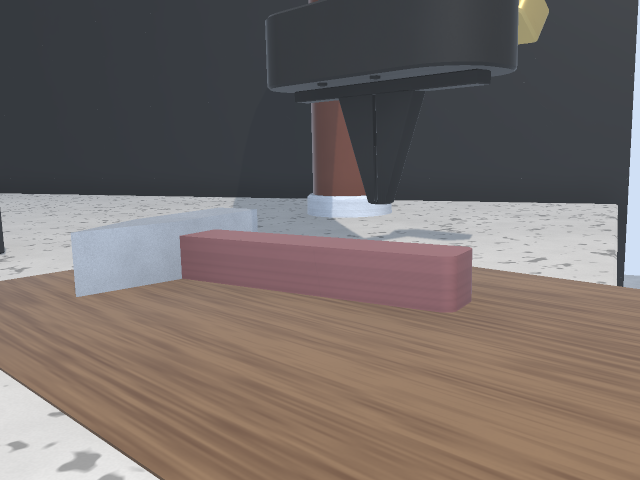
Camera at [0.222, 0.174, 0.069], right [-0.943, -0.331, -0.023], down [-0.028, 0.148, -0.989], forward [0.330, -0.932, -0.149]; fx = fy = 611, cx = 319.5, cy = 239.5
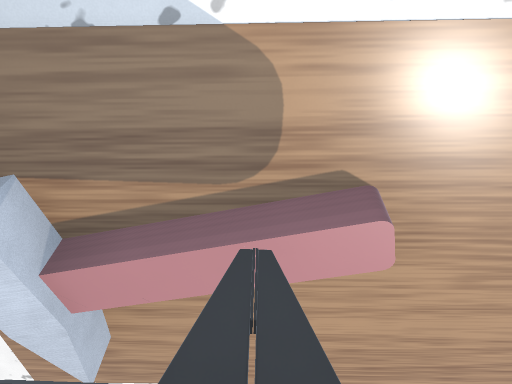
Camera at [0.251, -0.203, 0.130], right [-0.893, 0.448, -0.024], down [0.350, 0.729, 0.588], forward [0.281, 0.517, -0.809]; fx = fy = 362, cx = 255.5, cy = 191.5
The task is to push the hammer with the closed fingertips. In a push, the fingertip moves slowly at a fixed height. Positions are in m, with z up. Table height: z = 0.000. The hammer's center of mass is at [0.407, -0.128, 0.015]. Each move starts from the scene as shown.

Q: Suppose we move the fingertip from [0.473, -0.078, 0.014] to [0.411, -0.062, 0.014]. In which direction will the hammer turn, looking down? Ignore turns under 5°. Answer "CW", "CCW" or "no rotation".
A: CCW

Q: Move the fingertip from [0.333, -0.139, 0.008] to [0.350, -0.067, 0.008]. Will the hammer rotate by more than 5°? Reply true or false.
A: true

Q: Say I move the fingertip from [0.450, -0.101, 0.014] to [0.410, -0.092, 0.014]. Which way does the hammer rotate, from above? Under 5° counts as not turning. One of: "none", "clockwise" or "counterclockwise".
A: counterclockwise

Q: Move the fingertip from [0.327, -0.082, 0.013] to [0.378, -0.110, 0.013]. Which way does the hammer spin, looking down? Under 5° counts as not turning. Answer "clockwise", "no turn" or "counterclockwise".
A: counterclockwise

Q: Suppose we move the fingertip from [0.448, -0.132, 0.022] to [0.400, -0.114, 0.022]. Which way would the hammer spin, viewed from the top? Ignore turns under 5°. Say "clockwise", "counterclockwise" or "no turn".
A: counterclockwise

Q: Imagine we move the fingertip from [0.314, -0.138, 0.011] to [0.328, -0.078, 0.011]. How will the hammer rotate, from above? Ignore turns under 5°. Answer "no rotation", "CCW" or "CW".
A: CW

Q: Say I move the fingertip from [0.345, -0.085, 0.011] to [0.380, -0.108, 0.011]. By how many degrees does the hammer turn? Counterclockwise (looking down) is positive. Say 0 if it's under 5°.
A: 11

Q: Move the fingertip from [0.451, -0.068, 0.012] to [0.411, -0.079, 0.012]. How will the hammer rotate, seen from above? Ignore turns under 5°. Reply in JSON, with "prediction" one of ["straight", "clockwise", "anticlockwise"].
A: {"prediction": "anticlockwise"}

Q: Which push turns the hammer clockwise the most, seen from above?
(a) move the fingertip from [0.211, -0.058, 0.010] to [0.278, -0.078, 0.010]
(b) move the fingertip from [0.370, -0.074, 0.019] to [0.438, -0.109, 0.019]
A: (b)
